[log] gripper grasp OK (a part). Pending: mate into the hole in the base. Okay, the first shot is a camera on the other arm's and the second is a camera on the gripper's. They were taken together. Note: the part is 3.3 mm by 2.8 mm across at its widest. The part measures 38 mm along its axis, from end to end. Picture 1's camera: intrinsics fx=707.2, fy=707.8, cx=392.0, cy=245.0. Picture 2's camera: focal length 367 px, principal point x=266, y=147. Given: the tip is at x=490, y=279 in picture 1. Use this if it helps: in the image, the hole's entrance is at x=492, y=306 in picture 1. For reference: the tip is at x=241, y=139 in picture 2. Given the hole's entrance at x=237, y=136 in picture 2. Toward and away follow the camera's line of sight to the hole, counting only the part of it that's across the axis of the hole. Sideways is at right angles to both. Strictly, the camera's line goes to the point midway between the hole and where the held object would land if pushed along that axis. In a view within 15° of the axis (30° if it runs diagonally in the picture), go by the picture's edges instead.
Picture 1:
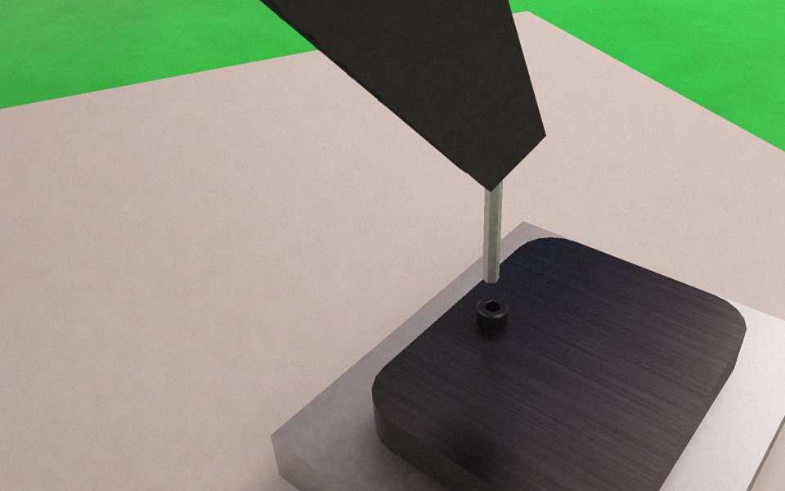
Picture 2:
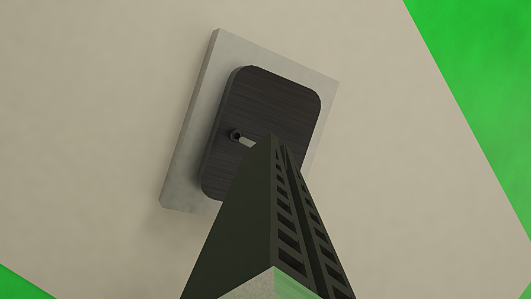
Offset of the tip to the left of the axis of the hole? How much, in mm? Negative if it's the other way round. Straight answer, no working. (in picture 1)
1
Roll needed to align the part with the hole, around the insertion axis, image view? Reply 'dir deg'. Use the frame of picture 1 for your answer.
ccw 21
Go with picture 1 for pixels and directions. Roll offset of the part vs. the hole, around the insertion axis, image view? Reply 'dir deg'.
cw 21
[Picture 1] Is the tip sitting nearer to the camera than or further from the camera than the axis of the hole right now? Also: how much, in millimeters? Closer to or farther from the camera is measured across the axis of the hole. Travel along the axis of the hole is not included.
Nearer, 1 mm
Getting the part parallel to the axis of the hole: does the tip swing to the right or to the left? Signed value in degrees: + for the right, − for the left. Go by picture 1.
0
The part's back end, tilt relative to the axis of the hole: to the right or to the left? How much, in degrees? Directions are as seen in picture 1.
0°
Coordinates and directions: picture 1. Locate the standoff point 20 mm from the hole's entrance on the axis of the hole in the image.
x=495, y=226
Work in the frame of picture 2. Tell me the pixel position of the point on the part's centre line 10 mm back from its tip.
x=249, y=143
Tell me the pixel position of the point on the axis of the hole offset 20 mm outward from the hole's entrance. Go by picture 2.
x=252, y=142
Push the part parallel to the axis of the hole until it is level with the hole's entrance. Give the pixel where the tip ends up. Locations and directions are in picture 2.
x=236, y=137
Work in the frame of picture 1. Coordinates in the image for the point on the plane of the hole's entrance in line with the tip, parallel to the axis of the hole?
x=489, y=307
